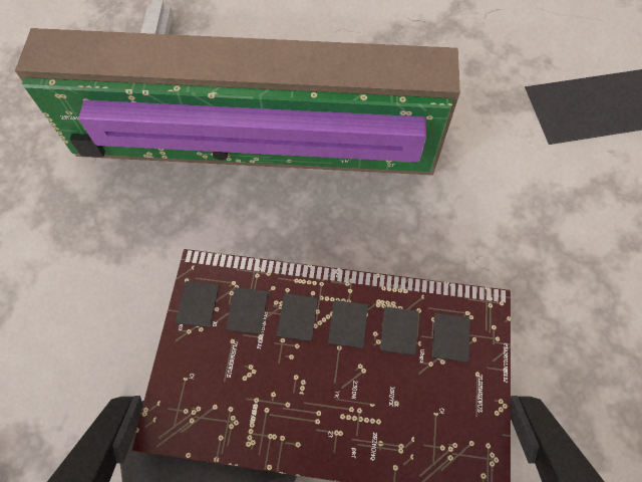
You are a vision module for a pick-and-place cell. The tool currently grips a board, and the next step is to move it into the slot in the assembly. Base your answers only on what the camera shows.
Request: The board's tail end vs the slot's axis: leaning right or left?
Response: Left
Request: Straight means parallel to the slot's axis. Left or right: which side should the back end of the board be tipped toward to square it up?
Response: Right
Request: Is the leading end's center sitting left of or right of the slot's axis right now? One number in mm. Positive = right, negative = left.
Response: 30.8
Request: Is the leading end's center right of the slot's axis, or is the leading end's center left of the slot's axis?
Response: Right
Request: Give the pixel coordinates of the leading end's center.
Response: (344, 269)
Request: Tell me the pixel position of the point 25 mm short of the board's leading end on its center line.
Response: (333, 355)
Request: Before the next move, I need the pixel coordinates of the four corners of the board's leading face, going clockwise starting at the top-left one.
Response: (191, 249), (502, 288), (500, 290), (192, 251)
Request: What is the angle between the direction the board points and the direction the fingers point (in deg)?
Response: 39
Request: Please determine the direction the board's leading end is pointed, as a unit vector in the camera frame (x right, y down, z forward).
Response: [0.13, -0.90, 0.41]
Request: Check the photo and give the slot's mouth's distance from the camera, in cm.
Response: 18.3 cm
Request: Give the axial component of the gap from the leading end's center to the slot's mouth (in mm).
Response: 41.5
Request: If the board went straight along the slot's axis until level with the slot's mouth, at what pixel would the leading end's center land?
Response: (350, 148)
